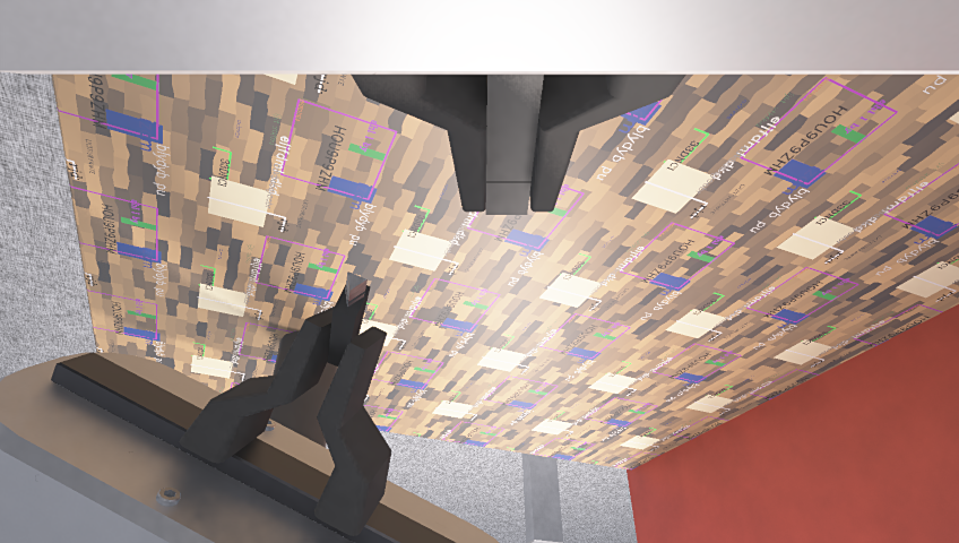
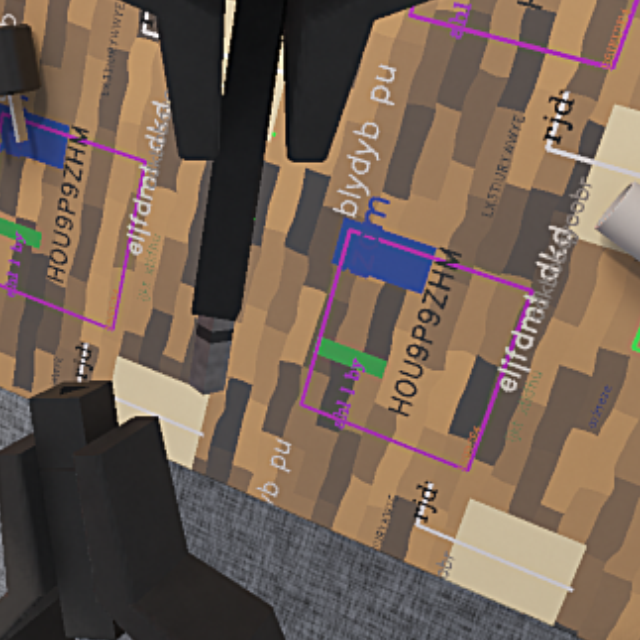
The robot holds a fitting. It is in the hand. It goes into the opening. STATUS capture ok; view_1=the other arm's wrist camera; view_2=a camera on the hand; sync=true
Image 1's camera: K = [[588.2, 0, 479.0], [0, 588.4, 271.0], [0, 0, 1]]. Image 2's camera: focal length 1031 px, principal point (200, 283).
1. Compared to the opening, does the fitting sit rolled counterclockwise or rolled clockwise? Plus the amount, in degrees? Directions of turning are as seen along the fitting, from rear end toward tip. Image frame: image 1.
18 degrees counterclockwise
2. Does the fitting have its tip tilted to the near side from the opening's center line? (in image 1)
Yes
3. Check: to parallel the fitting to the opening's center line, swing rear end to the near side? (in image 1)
Yes
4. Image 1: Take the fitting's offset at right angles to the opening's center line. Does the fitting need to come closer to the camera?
No.
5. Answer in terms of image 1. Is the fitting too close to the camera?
Yes.
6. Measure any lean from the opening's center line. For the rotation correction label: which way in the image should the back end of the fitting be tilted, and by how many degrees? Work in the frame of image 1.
Right, 14°
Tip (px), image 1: (355, 280)
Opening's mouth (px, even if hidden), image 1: (505, 196)
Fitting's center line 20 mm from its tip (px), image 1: (349, 315)
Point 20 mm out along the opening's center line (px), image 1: (502, 249)
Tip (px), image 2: (205, 390)
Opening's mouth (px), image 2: (70, 389)
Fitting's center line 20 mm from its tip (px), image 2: (230, 218)
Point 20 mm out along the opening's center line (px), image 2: (49, 251)
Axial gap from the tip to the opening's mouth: 4.0 mm
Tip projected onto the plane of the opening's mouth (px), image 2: (209, 424)
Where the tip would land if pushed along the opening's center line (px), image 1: (351, 269)
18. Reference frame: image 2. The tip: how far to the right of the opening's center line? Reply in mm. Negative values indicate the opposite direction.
16.9
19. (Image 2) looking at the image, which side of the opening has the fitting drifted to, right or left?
right
